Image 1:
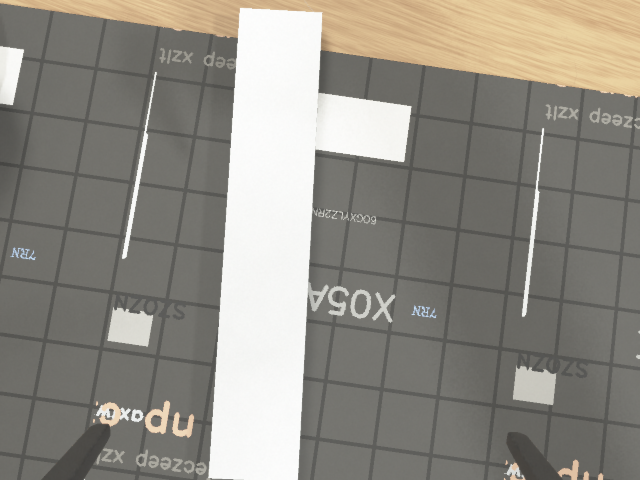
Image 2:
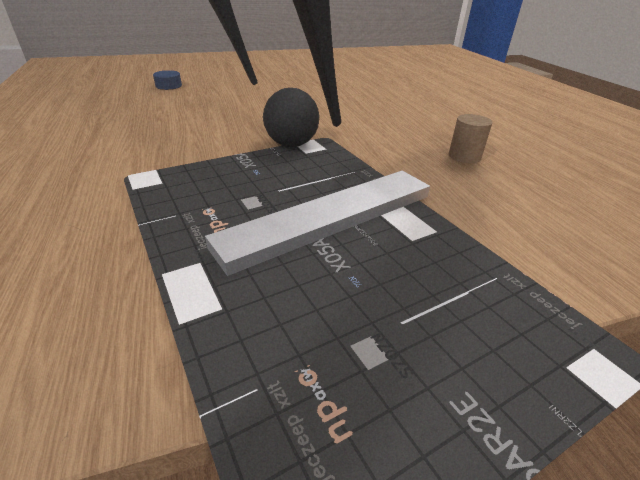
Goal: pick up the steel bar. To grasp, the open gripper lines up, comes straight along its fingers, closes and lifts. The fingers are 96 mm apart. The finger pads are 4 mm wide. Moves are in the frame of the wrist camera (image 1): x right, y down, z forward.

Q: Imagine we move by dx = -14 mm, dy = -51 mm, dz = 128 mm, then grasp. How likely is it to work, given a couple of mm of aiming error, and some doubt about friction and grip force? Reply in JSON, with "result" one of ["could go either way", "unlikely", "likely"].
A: {"result": "likely"}

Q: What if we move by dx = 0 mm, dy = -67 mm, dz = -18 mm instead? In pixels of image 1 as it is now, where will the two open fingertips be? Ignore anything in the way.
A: (71, 137) and (540, 151)

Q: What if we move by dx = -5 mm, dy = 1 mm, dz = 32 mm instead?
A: (141, 391) and (451, 398)

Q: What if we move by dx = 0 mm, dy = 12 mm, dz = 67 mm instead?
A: (188, 390) and (437, 396)

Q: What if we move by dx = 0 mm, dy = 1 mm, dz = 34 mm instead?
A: (159, 388) and (463, 395)

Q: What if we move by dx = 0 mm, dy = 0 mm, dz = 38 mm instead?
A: (163, 382) and (460, 388)
